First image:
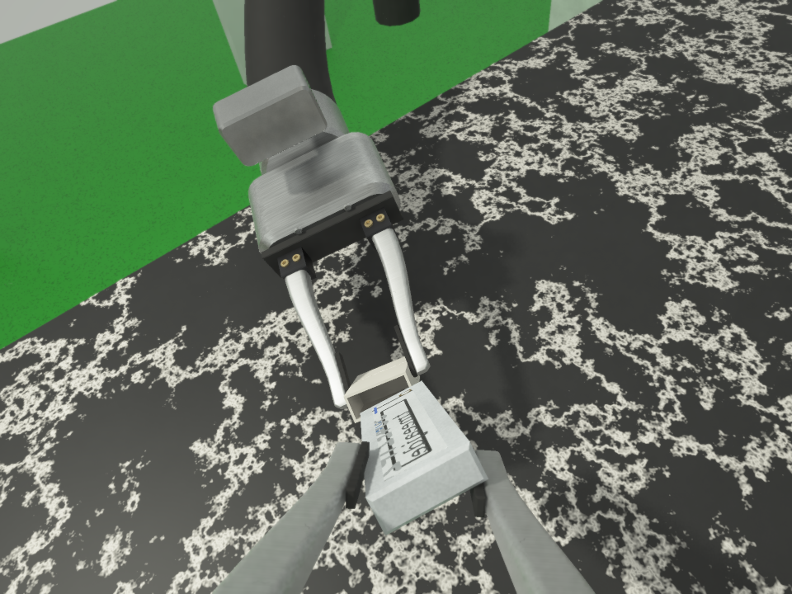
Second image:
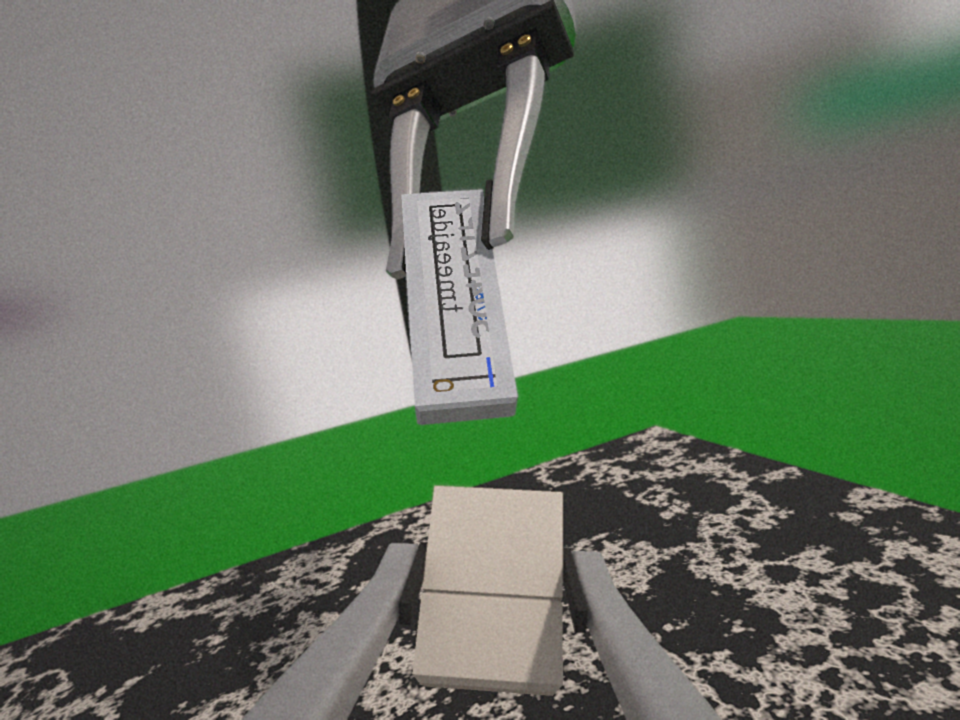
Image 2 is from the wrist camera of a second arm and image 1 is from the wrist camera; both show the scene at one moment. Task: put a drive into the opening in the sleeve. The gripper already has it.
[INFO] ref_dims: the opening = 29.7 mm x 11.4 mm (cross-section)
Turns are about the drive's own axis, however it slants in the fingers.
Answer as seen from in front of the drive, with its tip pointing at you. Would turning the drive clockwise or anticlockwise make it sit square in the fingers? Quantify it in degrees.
Anticlockwise, 29.2°

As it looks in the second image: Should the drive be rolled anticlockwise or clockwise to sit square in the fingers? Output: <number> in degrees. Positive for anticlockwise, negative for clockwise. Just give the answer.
29.2

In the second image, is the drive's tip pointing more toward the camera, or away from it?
Toward

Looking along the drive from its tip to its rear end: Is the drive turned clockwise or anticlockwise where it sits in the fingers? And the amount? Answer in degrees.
Clockwise, 29.2°
